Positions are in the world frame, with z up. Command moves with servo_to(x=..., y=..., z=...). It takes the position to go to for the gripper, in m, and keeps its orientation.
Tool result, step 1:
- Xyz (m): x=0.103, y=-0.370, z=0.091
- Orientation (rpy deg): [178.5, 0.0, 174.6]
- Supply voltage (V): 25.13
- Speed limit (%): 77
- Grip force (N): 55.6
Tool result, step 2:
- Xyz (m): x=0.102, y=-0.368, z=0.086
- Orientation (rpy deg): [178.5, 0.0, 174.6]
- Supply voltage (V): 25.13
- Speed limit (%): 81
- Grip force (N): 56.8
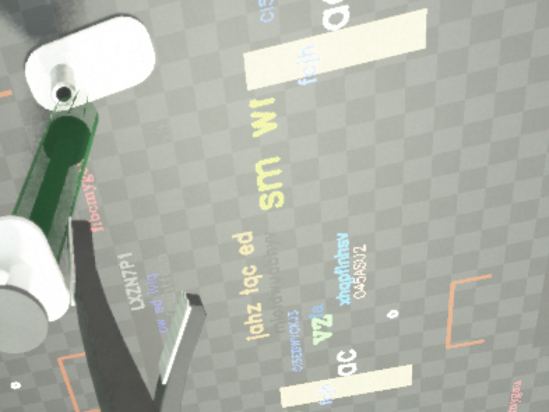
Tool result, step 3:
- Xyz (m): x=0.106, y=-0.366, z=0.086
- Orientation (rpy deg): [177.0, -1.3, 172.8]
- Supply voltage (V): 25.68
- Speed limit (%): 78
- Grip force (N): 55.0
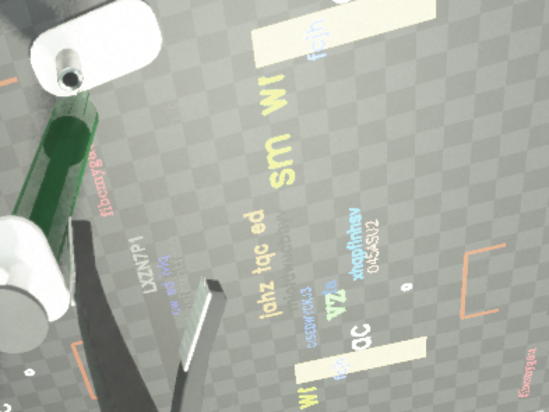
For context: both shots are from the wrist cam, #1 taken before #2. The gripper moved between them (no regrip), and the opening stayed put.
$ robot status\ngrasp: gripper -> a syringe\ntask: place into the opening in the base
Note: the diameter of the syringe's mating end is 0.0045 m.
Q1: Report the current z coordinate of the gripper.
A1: 0.086

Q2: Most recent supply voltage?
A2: 25.68 V

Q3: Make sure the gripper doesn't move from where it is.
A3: servo_to(x=0.106, y=-0.366, z=0.086)

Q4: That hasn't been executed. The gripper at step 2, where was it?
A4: x=0.102, y=-0.368, z=0.086
